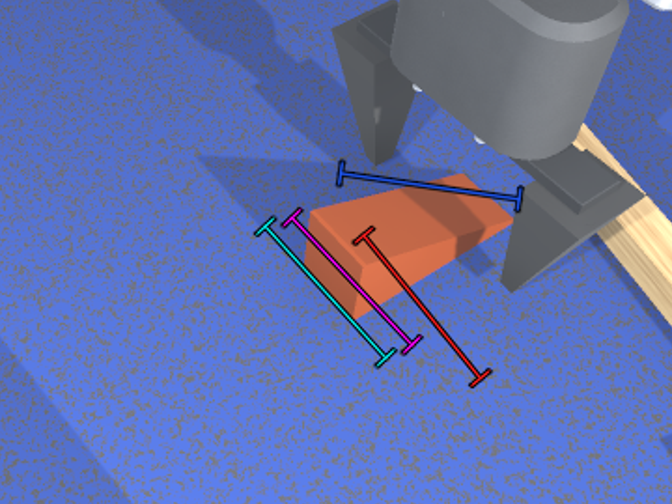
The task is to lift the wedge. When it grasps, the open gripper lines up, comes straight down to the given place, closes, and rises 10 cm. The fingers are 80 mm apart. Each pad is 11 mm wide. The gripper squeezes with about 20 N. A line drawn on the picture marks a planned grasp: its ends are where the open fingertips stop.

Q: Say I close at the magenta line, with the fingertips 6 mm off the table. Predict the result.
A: It's held firmly, and lifts cleanly.
